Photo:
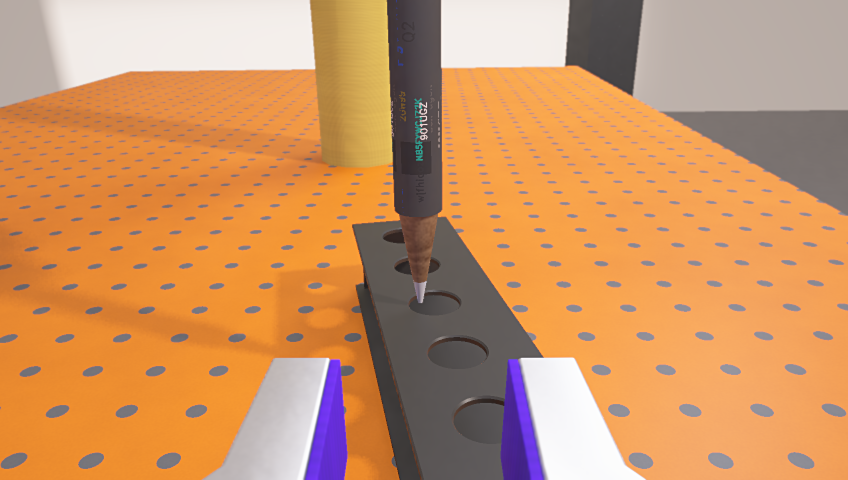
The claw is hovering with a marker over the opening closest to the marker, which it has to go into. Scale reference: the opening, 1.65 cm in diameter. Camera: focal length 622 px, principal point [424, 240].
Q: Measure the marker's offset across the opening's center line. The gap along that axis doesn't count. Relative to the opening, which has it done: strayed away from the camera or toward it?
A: toward
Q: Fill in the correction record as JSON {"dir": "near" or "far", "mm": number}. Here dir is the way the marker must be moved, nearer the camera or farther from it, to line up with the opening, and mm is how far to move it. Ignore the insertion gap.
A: {"dir": "far", "mm": 2.6}
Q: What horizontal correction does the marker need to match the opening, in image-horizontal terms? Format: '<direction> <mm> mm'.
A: right 4.4 mm
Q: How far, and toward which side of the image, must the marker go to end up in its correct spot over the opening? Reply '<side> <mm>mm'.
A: right 4.4mm
